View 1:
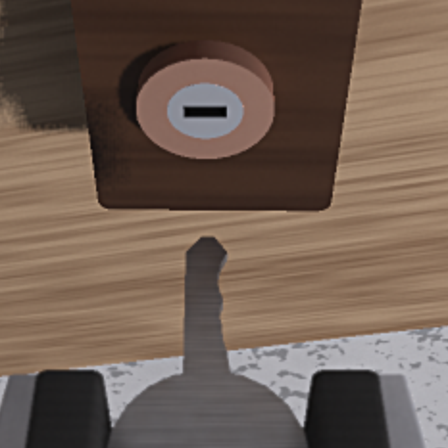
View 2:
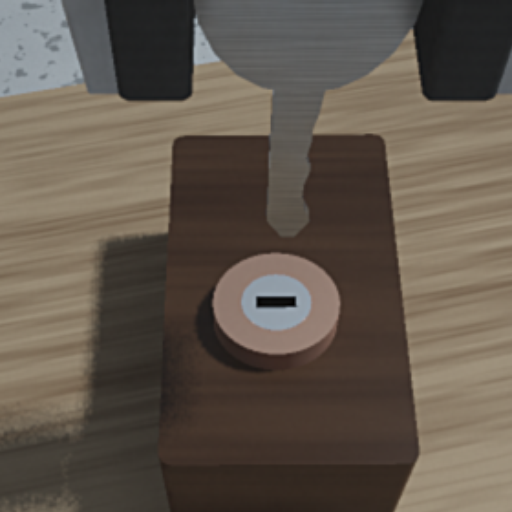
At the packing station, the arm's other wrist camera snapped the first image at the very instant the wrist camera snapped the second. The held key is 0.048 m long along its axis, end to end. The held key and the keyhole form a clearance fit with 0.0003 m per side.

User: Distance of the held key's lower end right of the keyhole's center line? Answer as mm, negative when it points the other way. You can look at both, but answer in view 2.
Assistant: 1.1

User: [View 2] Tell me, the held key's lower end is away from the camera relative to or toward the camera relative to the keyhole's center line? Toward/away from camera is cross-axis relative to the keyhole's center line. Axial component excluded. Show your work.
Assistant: View 2: tip at (287, 231), keyhole at (276, 302)
View 1: tip at (207, 240), keyhole at (205, 111)
Let g be the gap along the axis, d the offset away from view 2's camera, and s the offset to the right in view 2
s ≈ 1.1 mm
In view 2 it looks 10.0 mm out along the axis: 0.66 g + 0.75 d = 10.0
In view 1 it looks 19.5 mm out along the axis: 0.69 g - 0.72 d + 0.04 s = 19.5
Solving: g = 22.0 mm, d = -6.0 mm
=> toward
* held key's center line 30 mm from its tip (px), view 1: (207, 428)
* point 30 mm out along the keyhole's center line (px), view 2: (285, 155)
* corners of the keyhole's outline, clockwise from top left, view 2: (256, 296), (296, 296), (296, 307), (256, 308)
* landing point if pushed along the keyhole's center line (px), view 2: (280, 329)
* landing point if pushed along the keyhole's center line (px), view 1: (209, 137)

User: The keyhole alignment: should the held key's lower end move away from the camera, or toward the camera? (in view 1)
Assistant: toward

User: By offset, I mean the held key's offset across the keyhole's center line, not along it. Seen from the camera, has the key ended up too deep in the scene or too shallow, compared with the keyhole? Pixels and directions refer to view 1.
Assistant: Too deep
